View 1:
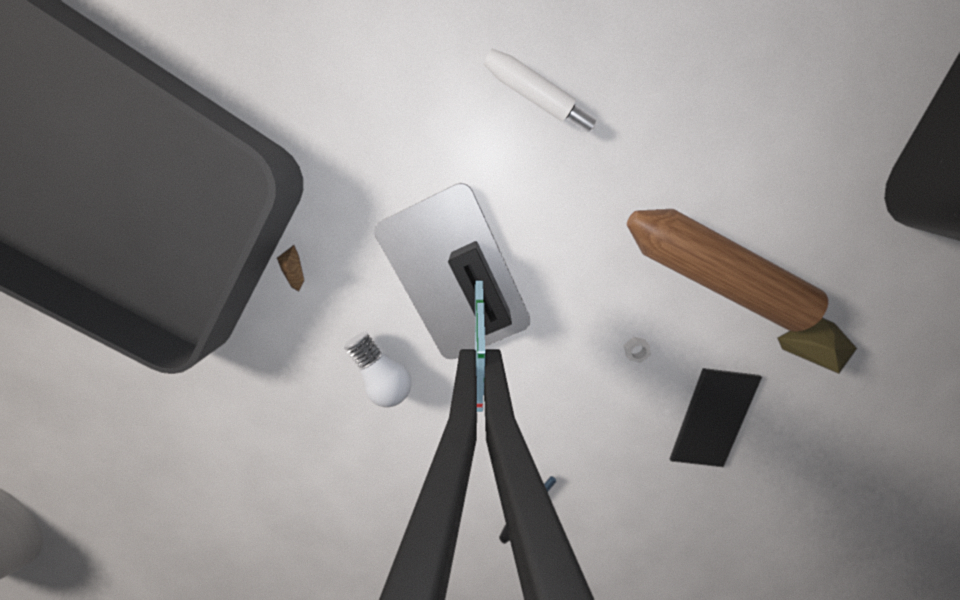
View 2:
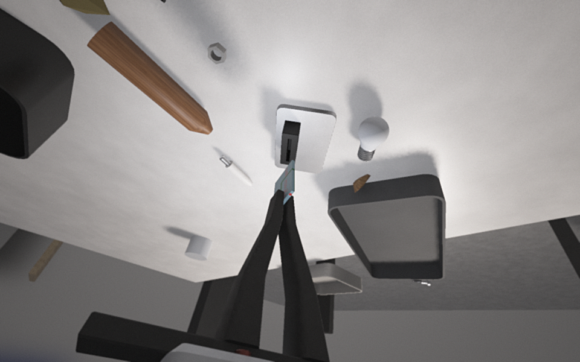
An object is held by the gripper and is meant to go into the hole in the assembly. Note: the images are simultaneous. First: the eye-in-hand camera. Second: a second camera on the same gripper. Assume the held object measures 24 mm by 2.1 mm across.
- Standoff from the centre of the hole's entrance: 20 mm
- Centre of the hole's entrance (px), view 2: (288, 150)
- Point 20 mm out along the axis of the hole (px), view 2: (284, 171)
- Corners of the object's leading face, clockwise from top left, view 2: (292, 159), (294, 160), (277, 184), (274, 182)
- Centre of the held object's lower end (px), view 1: (478, 310)
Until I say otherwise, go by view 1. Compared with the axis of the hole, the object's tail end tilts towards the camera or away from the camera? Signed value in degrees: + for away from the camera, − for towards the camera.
17
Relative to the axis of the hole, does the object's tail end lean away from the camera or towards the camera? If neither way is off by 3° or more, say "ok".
Away
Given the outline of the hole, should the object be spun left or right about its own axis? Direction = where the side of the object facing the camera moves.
Left
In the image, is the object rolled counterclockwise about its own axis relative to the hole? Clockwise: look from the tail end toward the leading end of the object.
No
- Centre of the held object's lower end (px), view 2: (284, 172)
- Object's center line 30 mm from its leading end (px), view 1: (480, 378)
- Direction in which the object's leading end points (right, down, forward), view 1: [-0.02, -0.60, 0.80]
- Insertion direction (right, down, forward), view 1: [0.01, -0.34, 0.94]
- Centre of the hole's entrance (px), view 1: (480, 293)
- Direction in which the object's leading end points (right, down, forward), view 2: [0.02, -0.62, 0.79]
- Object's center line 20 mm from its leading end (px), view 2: (283, 190)
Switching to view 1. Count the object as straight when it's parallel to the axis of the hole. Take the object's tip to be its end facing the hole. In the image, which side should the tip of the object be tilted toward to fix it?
Right
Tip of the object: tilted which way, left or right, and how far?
2° to the left
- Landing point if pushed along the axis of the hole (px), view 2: (288, 151)
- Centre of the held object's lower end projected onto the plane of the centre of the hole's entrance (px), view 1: (479, 291)
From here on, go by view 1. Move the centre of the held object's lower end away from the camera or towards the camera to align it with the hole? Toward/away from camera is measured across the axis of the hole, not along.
Away
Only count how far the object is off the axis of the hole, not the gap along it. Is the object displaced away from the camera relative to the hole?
No
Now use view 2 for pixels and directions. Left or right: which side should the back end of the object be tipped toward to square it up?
Left
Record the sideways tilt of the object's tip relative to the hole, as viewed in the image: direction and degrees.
Left, 4°
